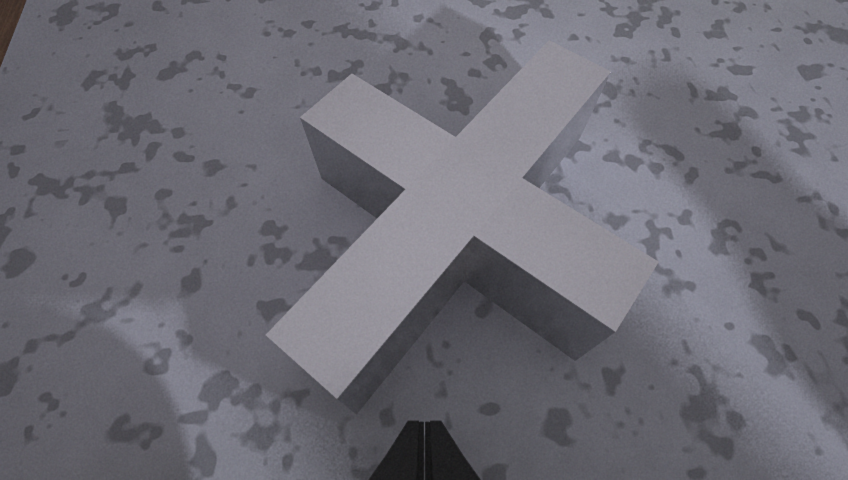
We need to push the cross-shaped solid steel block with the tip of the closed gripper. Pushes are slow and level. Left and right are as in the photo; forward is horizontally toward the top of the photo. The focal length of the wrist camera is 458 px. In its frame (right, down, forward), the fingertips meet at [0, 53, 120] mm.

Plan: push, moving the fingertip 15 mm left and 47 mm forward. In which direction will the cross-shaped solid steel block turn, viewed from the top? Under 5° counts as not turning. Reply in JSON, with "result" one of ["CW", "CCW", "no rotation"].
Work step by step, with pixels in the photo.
The push goes from [424, 442] to [374, 277].
In the photo, it goes mostly up.
The center of mass is at [460, 212]. Projected to the push's height, it's at [458, 228].
The push's line passes left of the center of mass.
Pushing up, left of the center of mass, turns it clockwise.
Answer: {"result": "CW"}

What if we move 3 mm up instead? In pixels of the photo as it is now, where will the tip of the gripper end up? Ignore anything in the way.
[424, 442]

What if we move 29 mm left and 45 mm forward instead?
[328, 282]
